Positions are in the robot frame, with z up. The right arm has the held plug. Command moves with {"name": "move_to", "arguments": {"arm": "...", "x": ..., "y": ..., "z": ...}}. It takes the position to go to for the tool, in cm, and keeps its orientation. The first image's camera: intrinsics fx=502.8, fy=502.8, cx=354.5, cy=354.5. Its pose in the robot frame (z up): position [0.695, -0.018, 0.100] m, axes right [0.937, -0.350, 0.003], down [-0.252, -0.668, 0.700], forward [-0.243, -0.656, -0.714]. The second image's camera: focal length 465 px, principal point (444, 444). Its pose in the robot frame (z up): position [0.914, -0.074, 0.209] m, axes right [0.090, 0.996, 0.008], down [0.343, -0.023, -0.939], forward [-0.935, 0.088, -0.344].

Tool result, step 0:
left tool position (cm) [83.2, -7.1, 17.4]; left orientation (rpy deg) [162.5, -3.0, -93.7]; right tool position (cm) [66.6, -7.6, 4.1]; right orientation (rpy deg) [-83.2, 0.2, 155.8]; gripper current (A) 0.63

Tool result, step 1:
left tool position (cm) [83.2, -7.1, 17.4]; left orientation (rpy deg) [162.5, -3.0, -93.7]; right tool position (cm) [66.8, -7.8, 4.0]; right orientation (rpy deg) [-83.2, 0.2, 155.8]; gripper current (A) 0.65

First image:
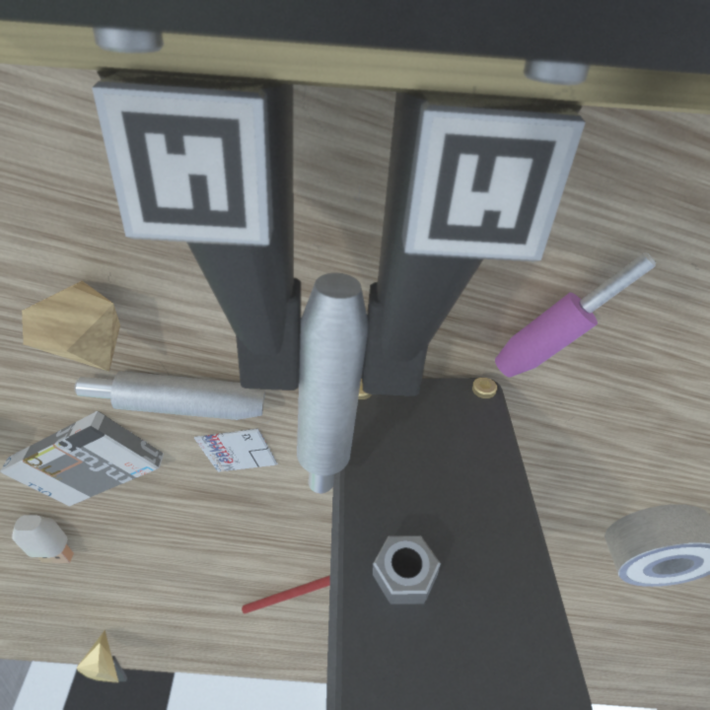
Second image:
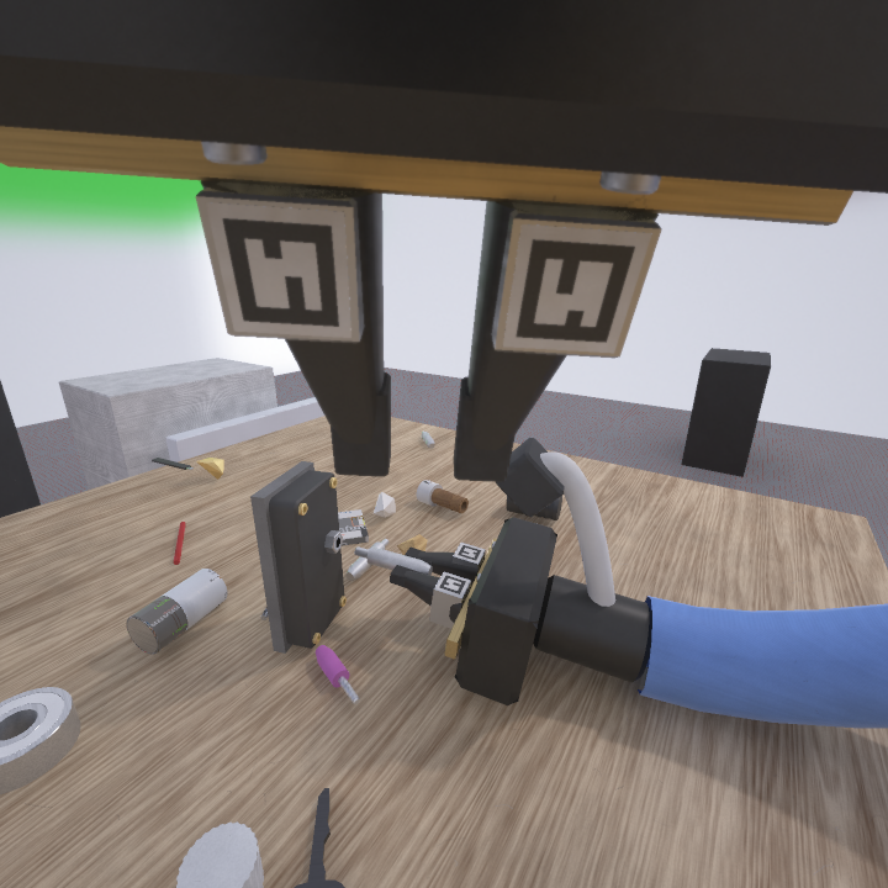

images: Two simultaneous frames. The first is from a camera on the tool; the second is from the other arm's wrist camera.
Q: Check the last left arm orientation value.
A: [162.5, -3.0, -93.7]

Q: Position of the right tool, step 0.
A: [66.6, -7.6, 4.1]

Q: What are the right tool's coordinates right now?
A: [66.8, -7.8, 4.0]
